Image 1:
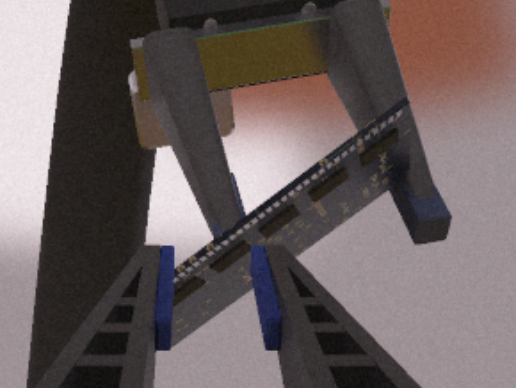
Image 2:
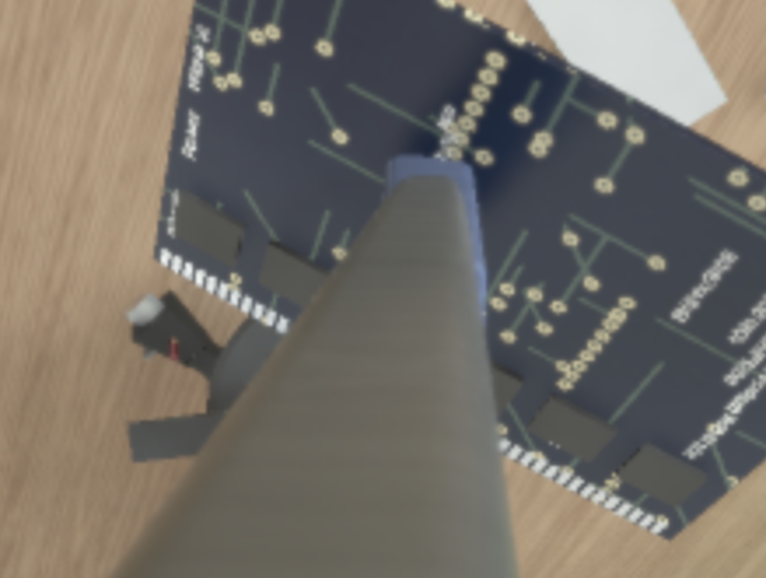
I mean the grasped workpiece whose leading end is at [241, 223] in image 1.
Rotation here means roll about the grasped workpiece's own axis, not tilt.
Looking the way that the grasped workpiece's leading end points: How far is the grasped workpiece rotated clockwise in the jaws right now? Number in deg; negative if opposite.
24

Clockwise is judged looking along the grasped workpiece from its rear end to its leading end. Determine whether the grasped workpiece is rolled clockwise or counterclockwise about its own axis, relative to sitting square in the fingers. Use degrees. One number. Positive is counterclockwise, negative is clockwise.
-24

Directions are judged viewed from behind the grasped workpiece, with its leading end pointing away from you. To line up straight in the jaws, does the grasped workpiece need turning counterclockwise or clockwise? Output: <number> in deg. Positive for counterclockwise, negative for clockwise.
24
